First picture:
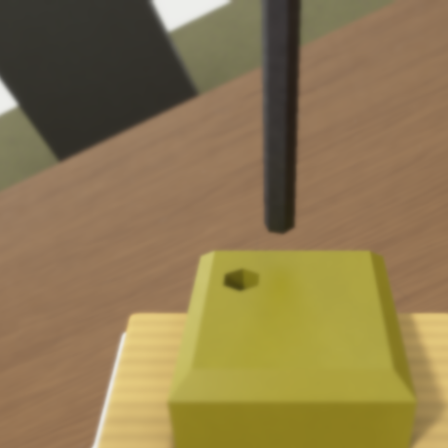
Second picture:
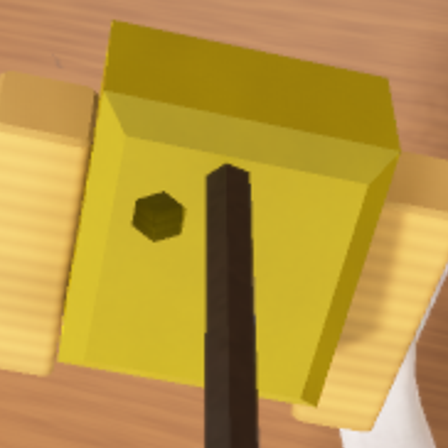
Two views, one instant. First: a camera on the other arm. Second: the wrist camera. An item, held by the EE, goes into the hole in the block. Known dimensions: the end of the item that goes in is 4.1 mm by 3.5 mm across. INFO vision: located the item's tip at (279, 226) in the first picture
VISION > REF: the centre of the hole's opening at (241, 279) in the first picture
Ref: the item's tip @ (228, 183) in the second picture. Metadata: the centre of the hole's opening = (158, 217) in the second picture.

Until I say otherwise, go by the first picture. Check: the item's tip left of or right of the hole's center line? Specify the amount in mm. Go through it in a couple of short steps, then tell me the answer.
Tip at (279, 226), hole at (241, 279)
Gap along the axis ≈ 3.8 mm
Pushed straight in, it lands at (279, 252)
Its miss has a component of 39.2 px right
Scale that way ≈ 7.89 px/mm
Offset = 39.2 / 7.89 = 5.0 mm
Final answer: 5.0 mm right
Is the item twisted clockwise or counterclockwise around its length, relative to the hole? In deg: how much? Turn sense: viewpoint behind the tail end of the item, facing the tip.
18° counterclockwise
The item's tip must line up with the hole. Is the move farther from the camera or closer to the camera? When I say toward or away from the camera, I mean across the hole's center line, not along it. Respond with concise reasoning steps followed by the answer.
The first picture: tip at (279, 226), hole at (241, 279)
The second picture: tip at (228, 183), hole at (158, 217)
Let g be the gap along the axis, d the offset away from the first picture's camera, and s the offset to the right in the first picture
s ≈ 5.0 mm
In the first picture it looks 6.4 mm out along the axis: 0.82 g + 0.57 d - 0.02 s = 6.4
In the second picture it looks -3.0 mm out along the axis: 0.5 g - 0.87 d + 0.06 s = -3.0
Solving: g = 3.8 mm, d = 6.0 mm
Final answer: closer
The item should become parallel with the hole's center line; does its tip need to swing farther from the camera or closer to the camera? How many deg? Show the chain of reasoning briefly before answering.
If it were straight, the item would be seen about 60° from end-on
It's seen about 56° from end-on
Its tail end leans 60 - 56 = 4° closer to the camera, so its tip points farther from the camera
Final answer: 4° closer
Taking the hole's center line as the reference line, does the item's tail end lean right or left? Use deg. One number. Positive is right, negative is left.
1
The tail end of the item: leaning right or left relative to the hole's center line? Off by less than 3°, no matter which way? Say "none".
none
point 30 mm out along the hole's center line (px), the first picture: (225, 13)
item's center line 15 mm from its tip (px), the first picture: (280, 114)
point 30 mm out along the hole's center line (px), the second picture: (146, 436)
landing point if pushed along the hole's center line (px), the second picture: (228, 160)
